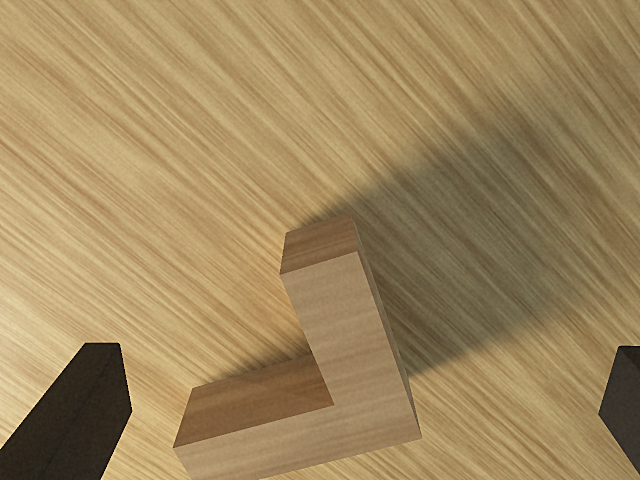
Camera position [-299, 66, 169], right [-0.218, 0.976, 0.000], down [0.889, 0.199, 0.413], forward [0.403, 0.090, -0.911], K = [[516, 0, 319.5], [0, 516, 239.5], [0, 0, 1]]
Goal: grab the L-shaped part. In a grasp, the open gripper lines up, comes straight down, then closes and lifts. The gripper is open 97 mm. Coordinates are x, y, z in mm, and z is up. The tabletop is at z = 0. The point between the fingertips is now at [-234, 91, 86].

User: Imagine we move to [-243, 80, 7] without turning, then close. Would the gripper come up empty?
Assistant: Yes.

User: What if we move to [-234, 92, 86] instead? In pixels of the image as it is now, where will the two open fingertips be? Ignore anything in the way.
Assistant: [130, 379] and [611, 382]

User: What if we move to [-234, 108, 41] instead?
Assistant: [242, 284] and [583, 287]

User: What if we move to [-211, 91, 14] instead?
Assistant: [193, 294] and [472, 296]

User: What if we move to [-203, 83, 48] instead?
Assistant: [135, 371] and [469, 374]

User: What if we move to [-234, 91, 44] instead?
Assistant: [178, 277] and [530, 280]

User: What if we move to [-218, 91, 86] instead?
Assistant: [125, 436] and [578, 438]
